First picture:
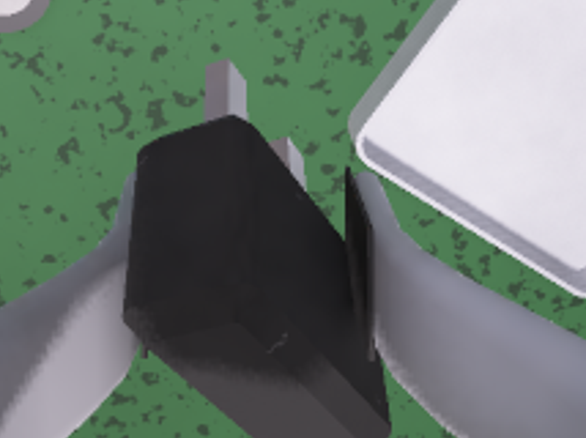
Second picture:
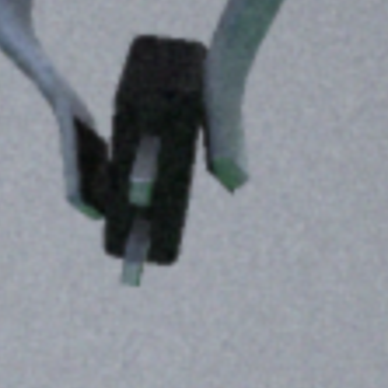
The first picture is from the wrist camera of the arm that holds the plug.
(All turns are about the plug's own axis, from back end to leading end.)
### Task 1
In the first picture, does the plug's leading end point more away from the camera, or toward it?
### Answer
Away
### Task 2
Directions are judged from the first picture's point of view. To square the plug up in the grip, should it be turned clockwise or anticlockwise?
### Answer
Clockwise
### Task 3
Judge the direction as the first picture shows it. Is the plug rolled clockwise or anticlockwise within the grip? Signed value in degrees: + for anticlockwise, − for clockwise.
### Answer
26.7
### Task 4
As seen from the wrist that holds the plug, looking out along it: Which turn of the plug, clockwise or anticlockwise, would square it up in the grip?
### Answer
Clockwise
